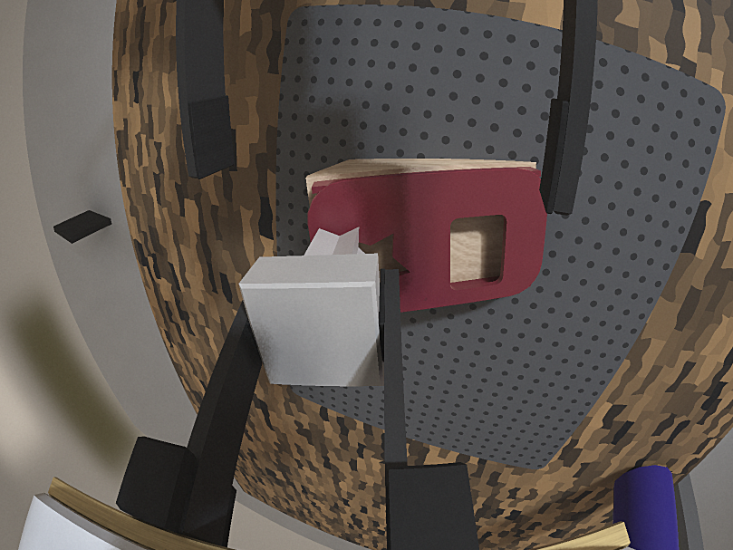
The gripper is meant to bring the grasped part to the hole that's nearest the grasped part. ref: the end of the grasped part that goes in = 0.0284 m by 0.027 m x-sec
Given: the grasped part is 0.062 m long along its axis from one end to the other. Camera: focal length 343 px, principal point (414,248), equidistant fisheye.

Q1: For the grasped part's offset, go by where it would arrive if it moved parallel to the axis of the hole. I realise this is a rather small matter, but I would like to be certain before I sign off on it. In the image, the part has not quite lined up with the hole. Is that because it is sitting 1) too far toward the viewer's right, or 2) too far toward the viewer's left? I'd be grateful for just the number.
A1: 2
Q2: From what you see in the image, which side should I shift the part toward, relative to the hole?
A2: The right
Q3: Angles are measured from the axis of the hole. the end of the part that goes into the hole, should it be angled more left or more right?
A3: left
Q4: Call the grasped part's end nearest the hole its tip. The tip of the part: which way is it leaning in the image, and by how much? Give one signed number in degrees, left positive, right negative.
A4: -7°
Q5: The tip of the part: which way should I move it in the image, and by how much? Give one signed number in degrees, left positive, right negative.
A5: 7°
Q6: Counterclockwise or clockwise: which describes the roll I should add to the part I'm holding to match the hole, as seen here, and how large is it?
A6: Counterclockwise, 2°.
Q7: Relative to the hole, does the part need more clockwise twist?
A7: No.
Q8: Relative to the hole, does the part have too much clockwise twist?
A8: Yes.
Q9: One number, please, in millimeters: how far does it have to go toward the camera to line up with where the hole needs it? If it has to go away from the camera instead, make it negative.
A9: -9 mm
